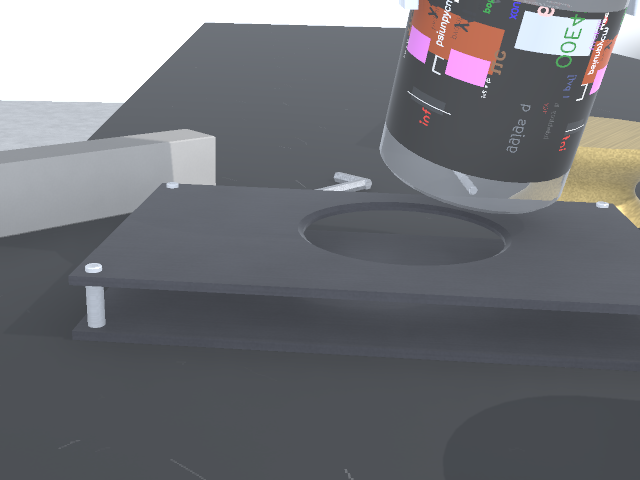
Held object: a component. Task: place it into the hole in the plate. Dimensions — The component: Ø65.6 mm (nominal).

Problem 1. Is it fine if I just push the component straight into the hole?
Not yet. Swing the component's upper end 10° left and 12° farther from the camera, pivoting on its bottom. Move the component 21.0 mm left and 19.1 mm closer to the camera. Then guide it straight in.
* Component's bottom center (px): (468, 170)
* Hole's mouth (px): (403, 229)
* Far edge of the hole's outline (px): (408, 204)
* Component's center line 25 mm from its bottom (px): (487, 104)
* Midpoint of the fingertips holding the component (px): (520, 10)
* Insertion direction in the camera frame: [-0.03, 0.95, 0.31]
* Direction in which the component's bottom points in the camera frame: [-0.16, 0.85, 0.51]
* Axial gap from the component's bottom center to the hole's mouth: 18.1 mm
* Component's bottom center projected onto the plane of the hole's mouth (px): (464, 219)
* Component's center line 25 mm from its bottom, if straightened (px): (475, 99)
